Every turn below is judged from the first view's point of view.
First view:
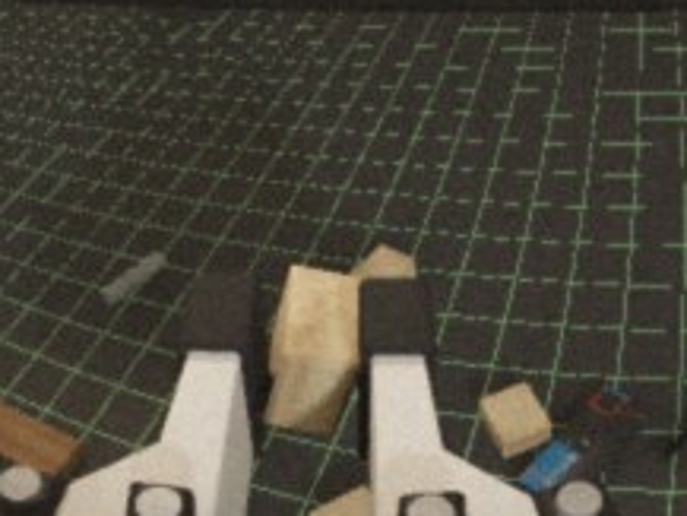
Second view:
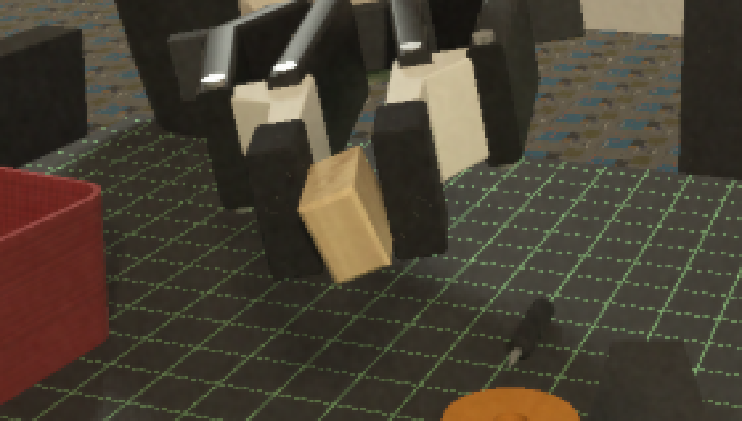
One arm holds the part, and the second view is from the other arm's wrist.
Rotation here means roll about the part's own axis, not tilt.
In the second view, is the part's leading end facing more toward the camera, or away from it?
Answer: Toward

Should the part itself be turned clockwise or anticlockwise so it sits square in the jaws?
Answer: Anticlockwise

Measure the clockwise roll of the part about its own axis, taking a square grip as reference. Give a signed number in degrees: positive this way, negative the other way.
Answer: 13
